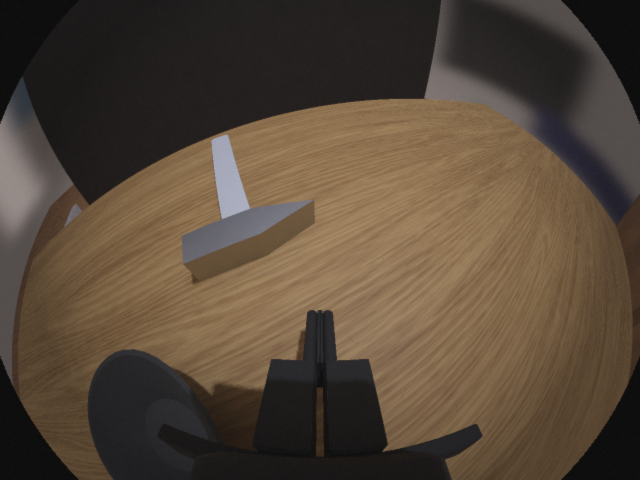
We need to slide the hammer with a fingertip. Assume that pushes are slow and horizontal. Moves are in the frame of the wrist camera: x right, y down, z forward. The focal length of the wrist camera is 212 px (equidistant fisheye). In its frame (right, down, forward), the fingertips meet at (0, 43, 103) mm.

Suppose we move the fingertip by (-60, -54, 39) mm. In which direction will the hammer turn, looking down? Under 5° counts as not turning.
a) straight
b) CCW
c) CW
a

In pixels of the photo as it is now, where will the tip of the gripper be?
(235, 224)

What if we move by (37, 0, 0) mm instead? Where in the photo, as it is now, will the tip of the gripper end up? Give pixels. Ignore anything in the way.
(390, 320)
